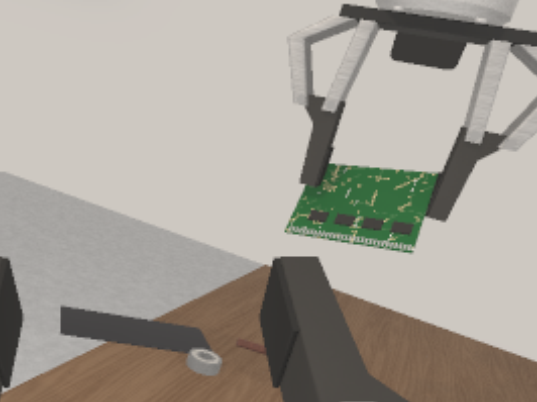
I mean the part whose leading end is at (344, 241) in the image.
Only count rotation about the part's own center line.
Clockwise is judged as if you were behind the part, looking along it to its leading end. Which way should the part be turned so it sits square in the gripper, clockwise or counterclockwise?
counterclockwise
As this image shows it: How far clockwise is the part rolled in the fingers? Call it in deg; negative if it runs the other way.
-13
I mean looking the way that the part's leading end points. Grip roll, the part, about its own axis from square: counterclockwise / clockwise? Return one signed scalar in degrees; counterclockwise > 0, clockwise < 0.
-13
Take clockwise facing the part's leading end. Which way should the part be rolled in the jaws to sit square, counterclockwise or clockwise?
clockwise
